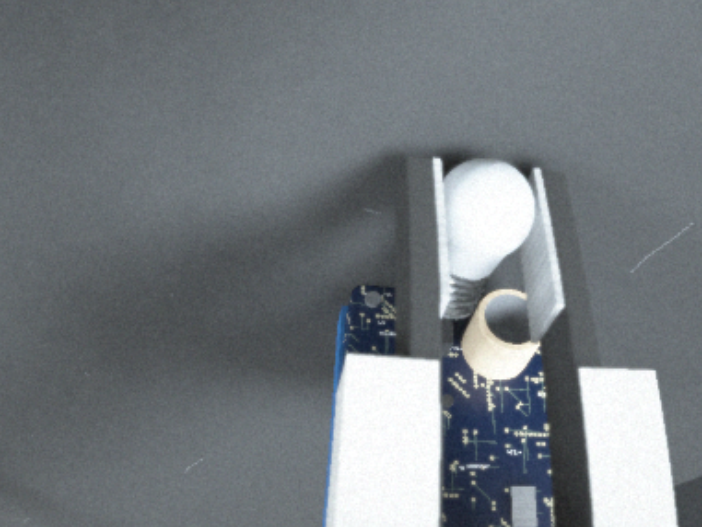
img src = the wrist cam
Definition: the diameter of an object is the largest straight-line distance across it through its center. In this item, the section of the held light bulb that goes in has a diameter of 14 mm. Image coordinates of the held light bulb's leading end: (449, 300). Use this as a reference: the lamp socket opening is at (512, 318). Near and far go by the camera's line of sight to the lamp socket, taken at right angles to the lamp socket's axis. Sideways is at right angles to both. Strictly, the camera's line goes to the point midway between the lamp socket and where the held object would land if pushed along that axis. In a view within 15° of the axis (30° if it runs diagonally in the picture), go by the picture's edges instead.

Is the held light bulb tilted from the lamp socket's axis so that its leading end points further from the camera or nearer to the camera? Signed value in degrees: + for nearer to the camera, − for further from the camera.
+10.9
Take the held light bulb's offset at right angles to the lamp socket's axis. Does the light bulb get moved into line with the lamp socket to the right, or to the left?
right
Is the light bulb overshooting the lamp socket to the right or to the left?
left
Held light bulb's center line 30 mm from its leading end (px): (486, 204)
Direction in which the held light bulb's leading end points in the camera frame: [-0.09, 0.80, 0.59]
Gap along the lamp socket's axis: 5 mm
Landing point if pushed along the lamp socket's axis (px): (444, 311)
